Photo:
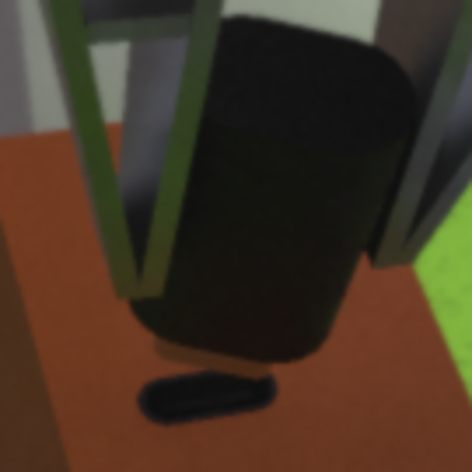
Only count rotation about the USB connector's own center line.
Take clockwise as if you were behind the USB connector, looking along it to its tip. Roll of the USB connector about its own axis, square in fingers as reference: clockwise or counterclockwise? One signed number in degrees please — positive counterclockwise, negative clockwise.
-22
